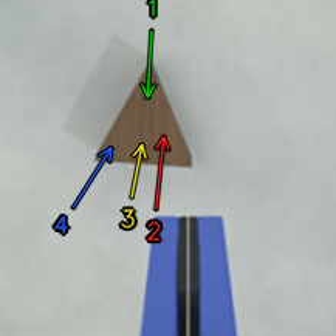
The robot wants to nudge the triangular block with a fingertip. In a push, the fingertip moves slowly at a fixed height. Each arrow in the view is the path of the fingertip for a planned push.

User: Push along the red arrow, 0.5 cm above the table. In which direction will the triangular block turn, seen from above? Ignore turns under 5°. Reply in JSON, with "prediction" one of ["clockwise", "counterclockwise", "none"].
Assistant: {"prediction": "counterclockwise"}
